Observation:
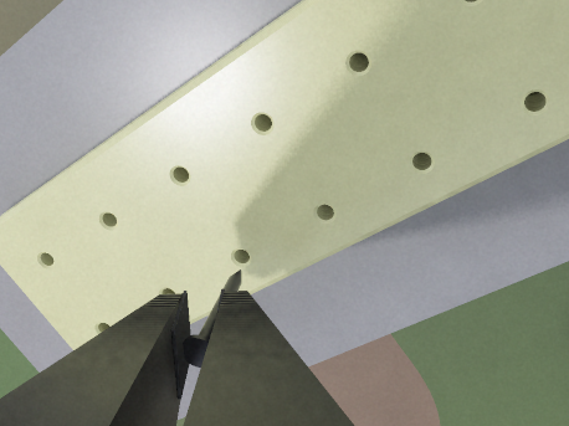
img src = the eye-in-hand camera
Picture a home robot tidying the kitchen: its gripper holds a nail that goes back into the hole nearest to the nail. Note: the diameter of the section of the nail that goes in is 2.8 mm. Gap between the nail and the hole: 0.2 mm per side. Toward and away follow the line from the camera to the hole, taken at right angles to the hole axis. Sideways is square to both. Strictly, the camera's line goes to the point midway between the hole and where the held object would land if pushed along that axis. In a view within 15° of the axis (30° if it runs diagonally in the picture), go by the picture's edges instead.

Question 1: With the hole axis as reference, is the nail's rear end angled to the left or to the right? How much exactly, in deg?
1° right
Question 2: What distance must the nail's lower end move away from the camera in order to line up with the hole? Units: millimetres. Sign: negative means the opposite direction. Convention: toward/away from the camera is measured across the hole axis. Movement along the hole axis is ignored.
-1.8
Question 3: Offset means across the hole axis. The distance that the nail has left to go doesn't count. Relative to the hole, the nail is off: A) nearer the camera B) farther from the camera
B
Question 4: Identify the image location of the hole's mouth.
[241, 257]
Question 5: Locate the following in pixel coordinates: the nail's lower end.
[240, 270]
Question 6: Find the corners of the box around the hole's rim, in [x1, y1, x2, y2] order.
[233, 250, 248, 264]
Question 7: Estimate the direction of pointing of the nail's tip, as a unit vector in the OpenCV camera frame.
[0.25, -0.48, 0.84]
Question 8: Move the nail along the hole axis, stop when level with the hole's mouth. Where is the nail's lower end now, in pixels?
[242, 266]
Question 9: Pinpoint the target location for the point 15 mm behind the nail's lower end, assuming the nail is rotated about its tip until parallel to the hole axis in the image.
[217, 311]
